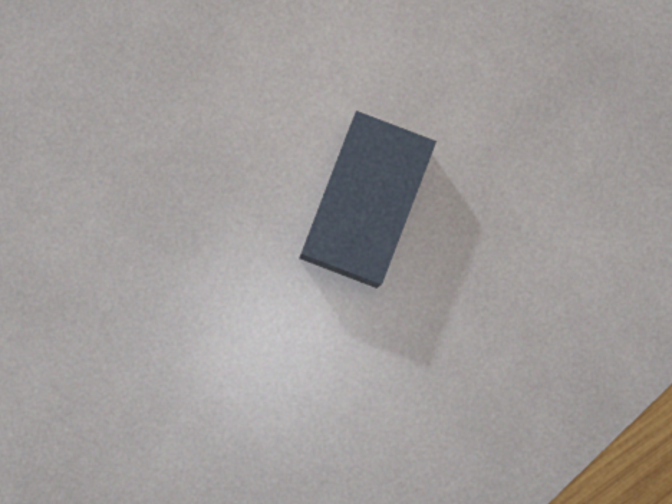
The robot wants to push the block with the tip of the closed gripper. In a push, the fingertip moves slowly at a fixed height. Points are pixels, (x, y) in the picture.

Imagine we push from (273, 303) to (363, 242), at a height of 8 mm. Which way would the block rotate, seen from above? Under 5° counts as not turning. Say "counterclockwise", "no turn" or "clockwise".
counterclockwise
